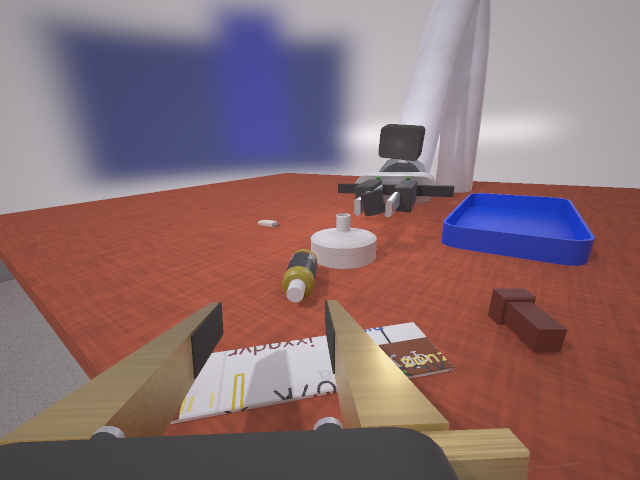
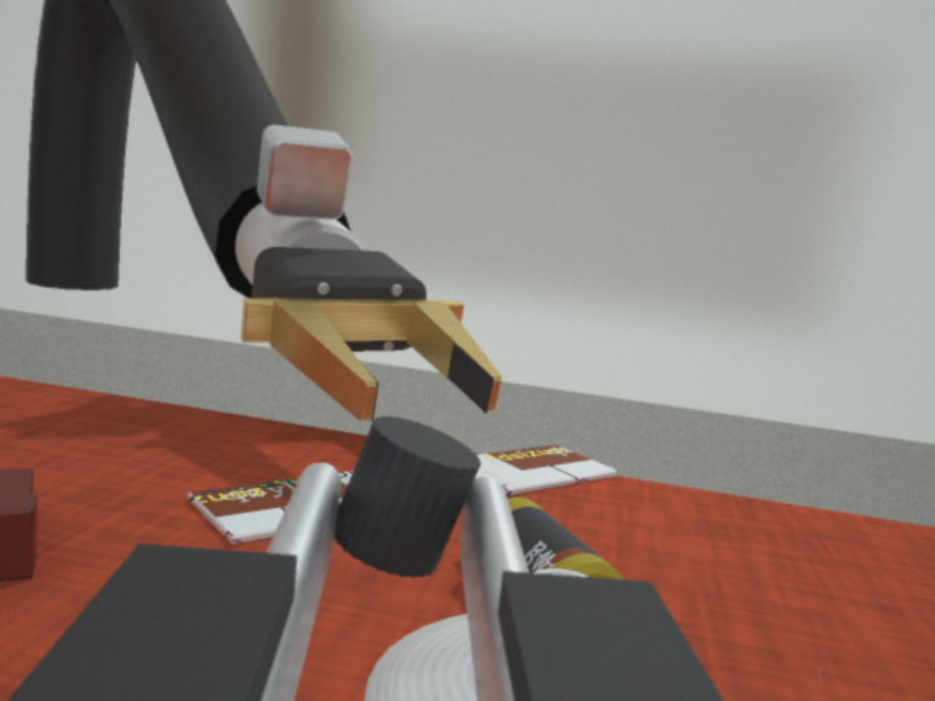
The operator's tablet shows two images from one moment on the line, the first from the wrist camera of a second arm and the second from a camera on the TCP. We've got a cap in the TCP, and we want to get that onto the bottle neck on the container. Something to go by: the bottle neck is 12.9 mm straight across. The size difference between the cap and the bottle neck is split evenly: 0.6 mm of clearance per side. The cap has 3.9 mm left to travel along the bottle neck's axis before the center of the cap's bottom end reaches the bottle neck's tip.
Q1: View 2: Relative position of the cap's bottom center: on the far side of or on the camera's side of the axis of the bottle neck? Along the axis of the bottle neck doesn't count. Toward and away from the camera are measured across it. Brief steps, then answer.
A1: View 2: bottom at (384, 545), bottle neck at (565, 585)
View 1: bottom at (375, 213), bottle neck at (343, 214)
Let g be the gap along the axis, d the offset away from view 2's camera, and s the offset to the right in view 2
s ≈ -30.3 mm
In view 2 it looks 1.1 mm out along the axis: 0.9 g + 0.42 d + 0.05 s = 1.1
In view 1 it looks 1.2 mm out along the axis: 0.97 g - 0.22 d + 0.1 s = 1.2
Solving: g = 3.9 mm, d = -2.1 mm
So: camera's side

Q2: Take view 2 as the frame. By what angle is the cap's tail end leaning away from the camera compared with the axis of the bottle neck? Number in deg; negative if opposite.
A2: +2

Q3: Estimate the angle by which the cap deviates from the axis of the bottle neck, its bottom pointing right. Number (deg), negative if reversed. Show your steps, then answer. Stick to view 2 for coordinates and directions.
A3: Bottom at (384, 545)
10 mm back along its center line: (406, 491)
If it were straight, that would be at (390, 487)
The difference has a component of 17.0 px right
At about 6.16 px/mm, that's 17.0 / 6.16 = 2.8 mm
Its tail end leans asin(2.8 / 10) = 16° that way, so its bottom points left
So: -16
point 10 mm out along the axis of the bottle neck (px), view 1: (343, 204)
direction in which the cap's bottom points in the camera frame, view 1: [0.28, 0.94, 0.21]
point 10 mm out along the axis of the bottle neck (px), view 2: (573, 528)
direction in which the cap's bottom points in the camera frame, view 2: [-0.38, 0.91, 0.15]
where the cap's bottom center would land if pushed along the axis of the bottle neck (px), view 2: (382, 567)
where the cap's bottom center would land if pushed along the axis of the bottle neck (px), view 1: (375, 217)
